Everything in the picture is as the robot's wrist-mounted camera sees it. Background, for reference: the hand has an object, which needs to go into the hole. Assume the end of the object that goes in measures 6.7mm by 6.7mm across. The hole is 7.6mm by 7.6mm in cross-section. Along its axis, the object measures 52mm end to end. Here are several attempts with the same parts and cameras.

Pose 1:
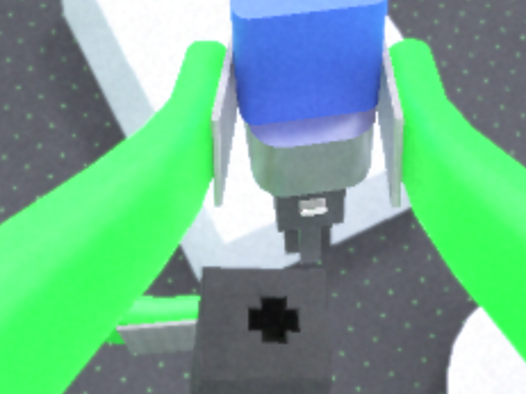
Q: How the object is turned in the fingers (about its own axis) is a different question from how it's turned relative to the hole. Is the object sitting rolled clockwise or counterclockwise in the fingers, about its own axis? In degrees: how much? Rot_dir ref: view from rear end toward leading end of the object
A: counterclockwise, 10°
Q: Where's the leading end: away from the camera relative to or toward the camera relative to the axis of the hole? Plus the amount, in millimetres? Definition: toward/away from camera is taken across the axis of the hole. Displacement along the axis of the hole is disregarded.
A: away, 4.7 mm
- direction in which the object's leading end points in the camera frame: [0.01, 0.66, 0.75]

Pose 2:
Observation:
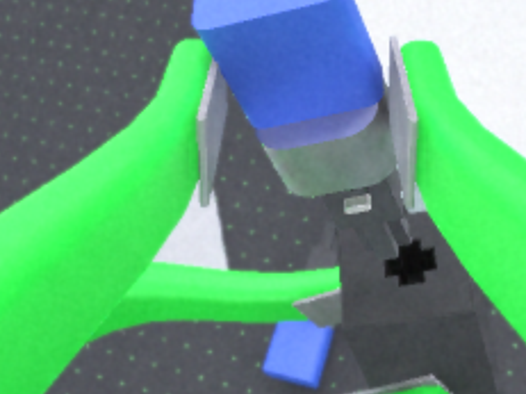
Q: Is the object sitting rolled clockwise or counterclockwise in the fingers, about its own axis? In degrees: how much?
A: 0°
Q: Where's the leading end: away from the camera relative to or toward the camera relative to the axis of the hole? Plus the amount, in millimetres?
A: toward, 2.5 mm
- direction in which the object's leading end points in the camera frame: [0.33, 0.64, 0.70]

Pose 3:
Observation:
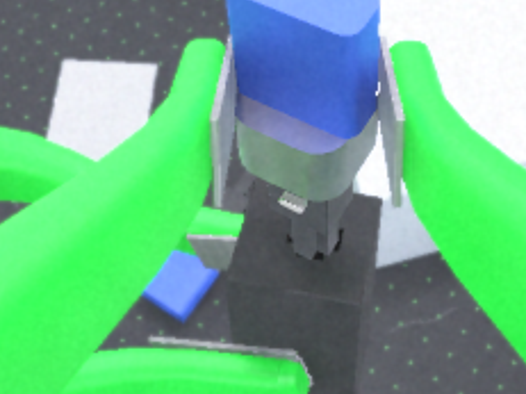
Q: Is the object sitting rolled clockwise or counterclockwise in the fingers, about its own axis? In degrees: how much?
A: clockwise, 30°
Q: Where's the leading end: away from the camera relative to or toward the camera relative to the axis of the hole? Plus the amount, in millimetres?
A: toward, 1.4 mm
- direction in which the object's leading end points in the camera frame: [0.04, 0.65, 0.76]

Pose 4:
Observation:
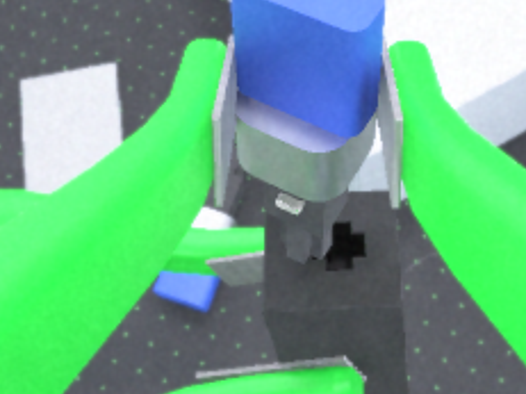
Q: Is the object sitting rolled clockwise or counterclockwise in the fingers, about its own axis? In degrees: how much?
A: clockwise, 29°
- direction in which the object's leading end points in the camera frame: [0.01, 0.66, 0.75]

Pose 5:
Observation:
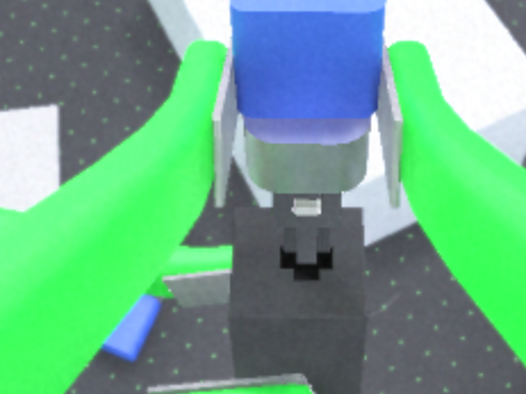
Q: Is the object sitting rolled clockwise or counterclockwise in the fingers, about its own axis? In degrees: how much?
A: 0°
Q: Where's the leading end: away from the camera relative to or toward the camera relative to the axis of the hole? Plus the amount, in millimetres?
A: 0.0 mm
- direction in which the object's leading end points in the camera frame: [0.01, 0.66, 0.75]

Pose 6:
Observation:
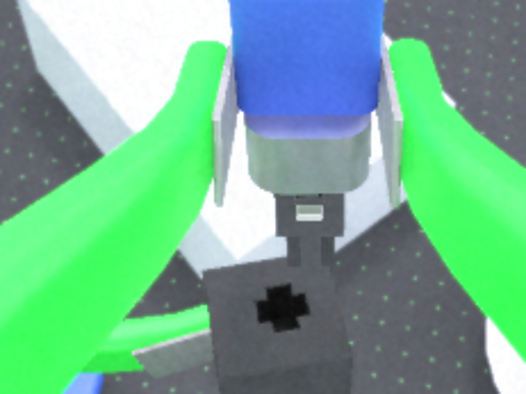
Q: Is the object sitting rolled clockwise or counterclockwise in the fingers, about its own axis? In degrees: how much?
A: 0°
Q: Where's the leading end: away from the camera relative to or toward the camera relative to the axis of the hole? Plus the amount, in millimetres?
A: away, 1.2 mm
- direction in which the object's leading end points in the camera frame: [0.02, 0.72, 0.69]

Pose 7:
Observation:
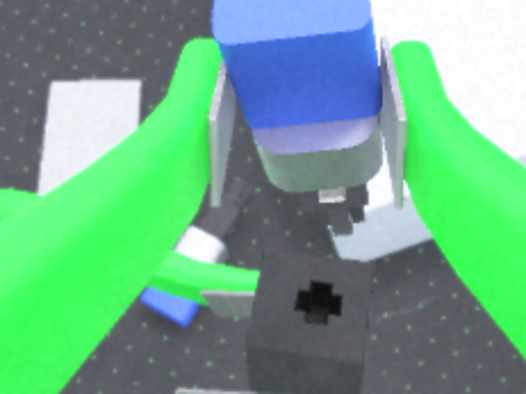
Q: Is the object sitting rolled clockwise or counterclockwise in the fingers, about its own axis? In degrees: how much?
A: counterclockwise, 3°
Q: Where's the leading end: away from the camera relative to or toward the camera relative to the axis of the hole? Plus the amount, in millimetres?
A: away, 0.3 mm
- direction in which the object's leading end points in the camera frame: [0.15, 0.55, 0.82]

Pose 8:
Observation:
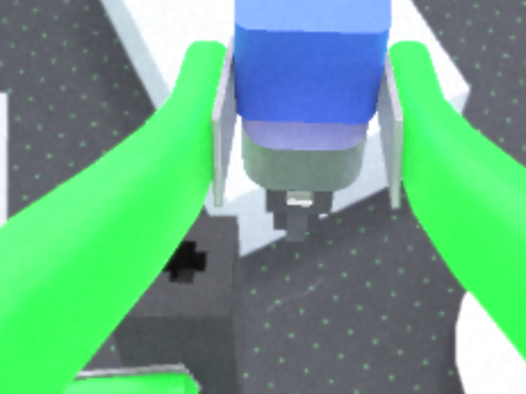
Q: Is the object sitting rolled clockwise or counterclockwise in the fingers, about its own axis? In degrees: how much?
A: 0°
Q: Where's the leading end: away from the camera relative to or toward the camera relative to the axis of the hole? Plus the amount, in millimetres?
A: toward, 5.8 mm
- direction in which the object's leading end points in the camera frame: [-0.03, 0.57, 0.82]
